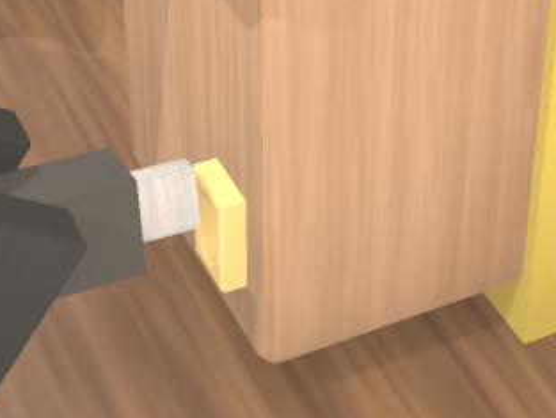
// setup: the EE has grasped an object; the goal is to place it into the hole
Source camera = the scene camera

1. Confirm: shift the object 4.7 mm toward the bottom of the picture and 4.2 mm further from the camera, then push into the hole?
Not yet. Roll the object 13° clockwise, as seen from its back end. Then make that move, and push it straight in.
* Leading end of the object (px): [191, 192]
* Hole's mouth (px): [206, 229]
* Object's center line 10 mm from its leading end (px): [110, 214]
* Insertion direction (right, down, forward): [0.86, -0.23, 0.45]
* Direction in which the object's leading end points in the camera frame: [0.87, -0.20, 0.45]
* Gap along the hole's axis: 1.7 mm
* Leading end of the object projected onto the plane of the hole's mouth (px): [204, 189]
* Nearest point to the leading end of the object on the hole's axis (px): [193, 233]
